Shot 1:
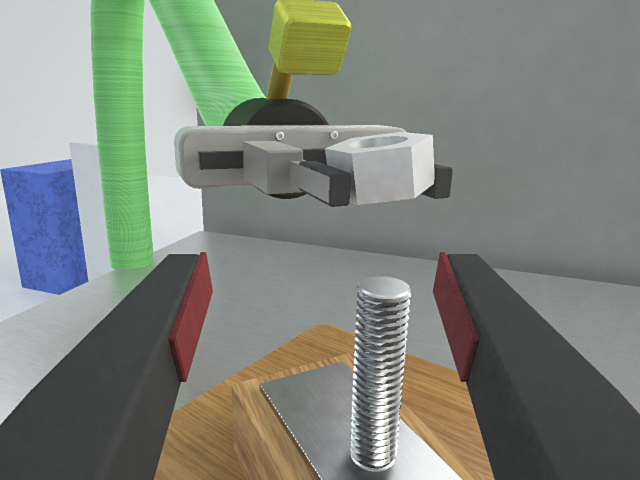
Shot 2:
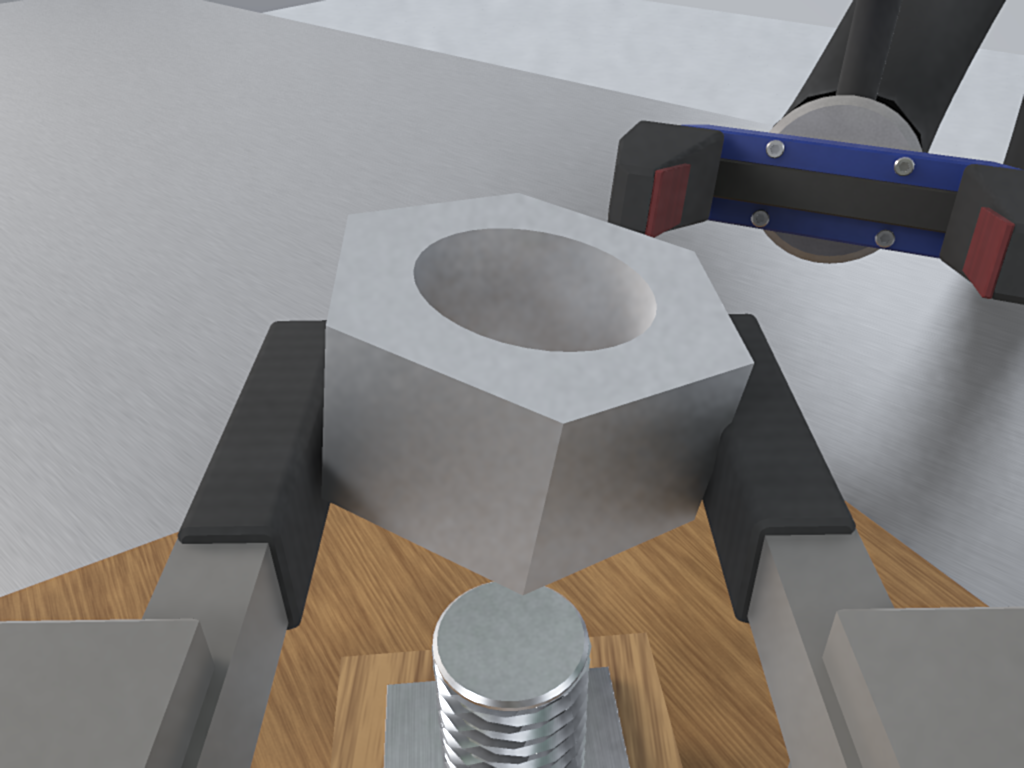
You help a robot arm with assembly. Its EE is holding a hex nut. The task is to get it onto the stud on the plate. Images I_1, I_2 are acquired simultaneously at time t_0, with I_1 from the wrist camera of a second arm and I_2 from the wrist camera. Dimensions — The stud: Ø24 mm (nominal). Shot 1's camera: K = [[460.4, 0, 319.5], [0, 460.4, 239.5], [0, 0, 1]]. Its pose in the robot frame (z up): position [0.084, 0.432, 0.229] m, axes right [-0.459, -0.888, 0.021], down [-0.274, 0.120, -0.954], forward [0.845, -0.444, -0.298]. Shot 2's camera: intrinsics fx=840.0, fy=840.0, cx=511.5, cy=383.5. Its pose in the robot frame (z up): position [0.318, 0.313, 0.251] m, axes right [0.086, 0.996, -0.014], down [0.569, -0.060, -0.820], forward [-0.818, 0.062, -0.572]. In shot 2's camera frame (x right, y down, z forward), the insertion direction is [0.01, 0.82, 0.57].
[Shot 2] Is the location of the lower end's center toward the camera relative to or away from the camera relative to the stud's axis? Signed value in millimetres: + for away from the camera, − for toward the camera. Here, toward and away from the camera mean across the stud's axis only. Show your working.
Shot 2: lower end at [506, 441], stud at [510, 636]
Shot 1: lower end at [382, 189], stud at [384, 285]
Let g be the gap along the axis, d the offset away from shot 2's camera, and s the offset to the right in shot 2
s ≈ 0.0 mm
In shot 2 it looks 21.0 mm out along the axis: 0.62 g + 0.78 d = 21.0
In shot 1 it looks 40.8 mm out along the axis: 0.92 g - 0.32 d - 0.21 s = 40.8
Solving: g = 42.1 mm, d = -6.5 mm
Answer: -6.5
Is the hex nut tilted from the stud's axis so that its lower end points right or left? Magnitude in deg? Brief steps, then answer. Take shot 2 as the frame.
Lower end at [506, 441]
20 mm back along its center line: [535, 286]
If it were straight, that would be at [502, 284]
The difference has a component of 32.7 px right
At about 10.1 px/mm, that's 32.7 / 10.1 = 3.2 mm
Its rear end leans asin(3.2 / 20) = 9° that way, so its lower end points left
Answer: Left, 9 deg
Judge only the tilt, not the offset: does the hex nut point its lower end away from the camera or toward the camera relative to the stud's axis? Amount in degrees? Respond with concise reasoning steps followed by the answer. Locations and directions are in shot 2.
If it were straight, the hex nut would be seen about 51° from end-on
It's seen about 51° from end-on
Its rear end leans 51 - 51 = 0°
Answer: 0 deg
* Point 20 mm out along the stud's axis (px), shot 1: [387, 242]
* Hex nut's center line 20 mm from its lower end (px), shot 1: [378, 142]
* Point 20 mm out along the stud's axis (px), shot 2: [508, 539]
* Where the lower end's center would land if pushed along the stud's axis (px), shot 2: [511, 673]
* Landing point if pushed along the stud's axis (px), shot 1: [376, 280]
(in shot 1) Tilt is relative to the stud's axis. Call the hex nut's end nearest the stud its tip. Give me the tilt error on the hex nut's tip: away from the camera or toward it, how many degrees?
Away from the camera, 4°
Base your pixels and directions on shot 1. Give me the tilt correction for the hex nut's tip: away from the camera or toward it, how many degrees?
Toward the camera, 4°
